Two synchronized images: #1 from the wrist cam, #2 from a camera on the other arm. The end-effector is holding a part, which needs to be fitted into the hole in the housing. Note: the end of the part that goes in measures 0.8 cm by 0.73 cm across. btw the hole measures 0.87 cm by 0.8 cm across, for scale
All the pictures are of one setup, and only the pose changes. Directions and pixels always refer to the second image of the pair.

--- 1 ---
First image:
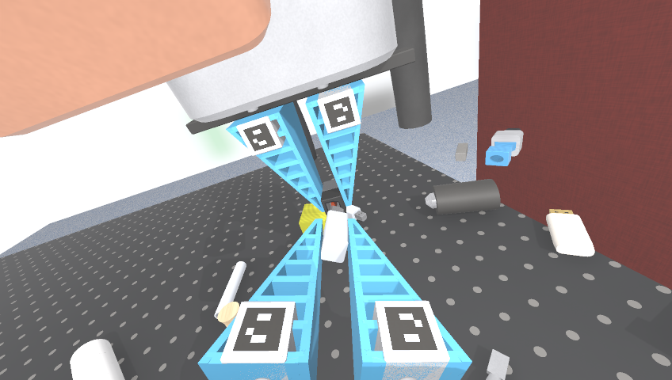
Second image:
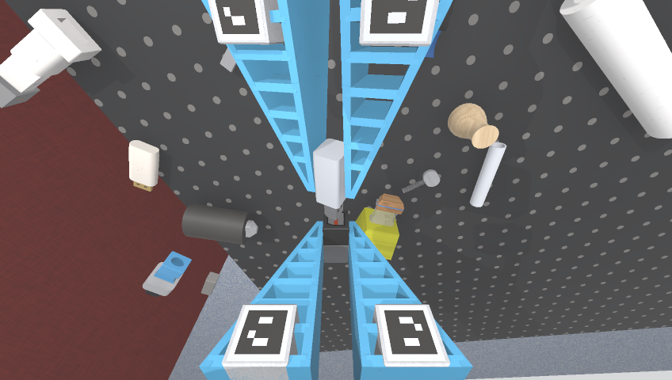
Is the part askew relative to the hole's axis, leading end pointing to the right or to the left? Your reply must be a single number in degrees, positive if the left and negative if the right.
0

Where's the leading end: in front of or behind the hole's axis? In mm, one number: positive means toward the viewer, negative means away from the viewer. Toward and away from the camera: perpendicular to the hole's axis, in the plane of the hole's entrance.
-3

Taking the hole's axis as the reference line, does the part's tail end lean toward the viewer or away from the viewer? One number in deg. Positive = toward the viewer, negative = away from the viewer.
4

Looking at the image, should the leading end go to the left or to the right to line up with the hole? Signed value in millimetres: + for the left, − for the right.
-1

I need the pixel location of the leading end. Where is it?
(333, 213)

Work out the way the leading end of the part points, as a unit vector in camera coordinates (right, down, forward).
[0.00, 0.73, 0.68]

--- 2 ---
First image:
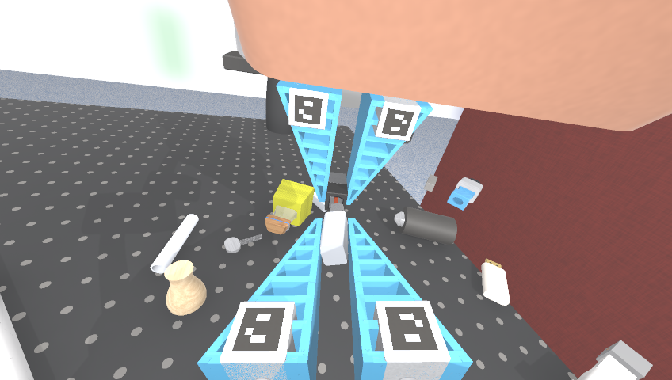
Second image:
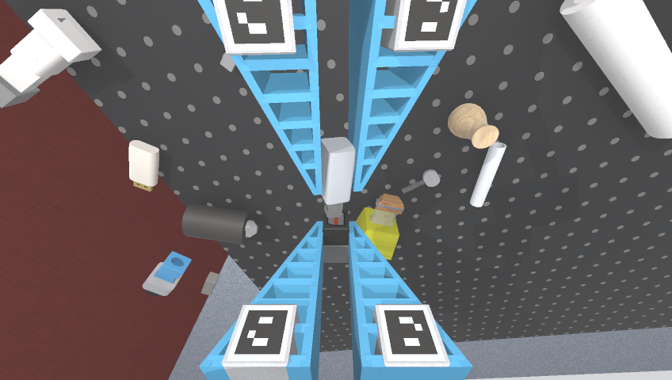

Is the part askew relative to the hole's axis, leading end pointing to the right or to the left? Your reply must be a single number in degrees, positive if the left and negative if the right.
4

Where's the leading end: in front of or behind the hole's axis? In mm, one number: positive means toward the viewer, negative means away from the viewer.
-3

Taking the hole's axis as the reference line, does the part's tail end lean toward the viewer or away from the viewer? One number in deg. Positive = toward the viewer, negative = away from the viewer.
-1

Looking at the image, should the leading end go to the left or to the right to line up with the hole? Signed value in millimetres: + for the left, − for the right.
-2

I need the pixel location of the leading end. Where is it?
(332, 212)

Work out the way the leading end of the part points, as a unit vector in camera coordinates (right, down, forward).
[-0.07, 0.80, 0.60]
